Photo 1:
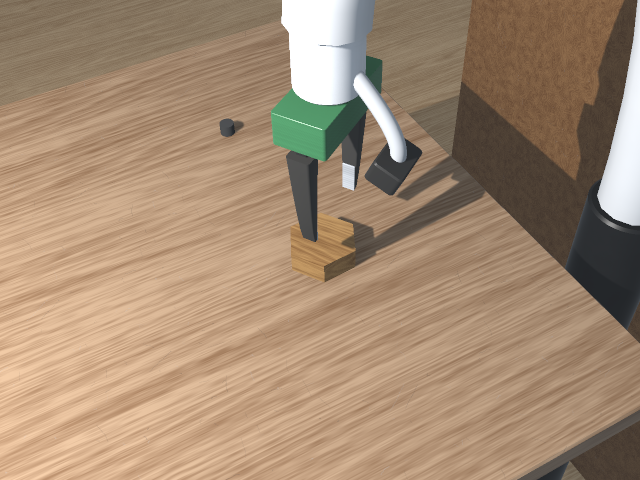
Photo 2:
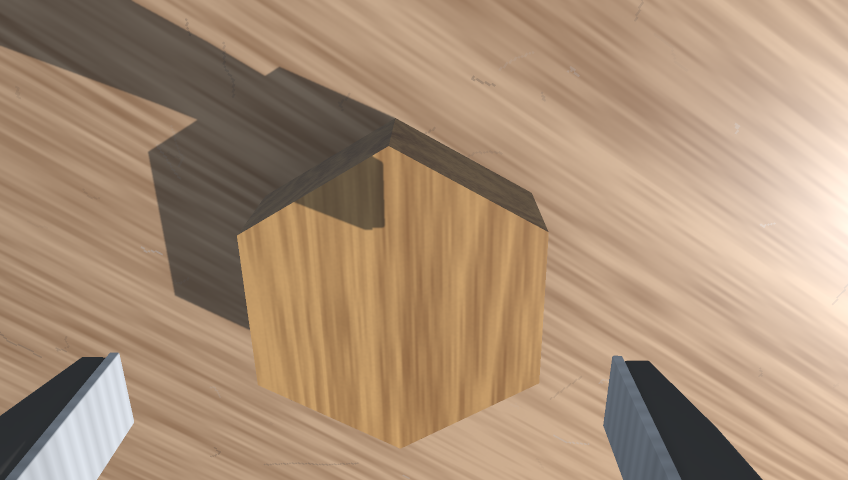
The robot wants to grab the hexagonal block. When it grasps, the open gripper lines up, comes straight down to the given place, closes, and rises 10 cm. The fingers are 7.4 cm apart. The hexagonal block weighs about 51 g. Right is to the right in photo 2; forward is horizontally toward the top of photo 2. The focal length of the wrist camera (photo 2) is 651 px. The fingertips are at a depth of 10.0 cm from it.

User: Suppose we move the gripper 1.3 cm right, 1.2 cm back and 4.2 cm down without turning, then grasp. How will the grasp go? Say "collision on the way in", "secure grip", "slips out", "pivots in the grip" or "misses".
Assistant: collision on the way in

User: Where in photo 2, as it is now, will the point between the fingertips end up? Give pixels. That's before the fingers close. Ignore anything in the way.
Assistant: (444, 318)
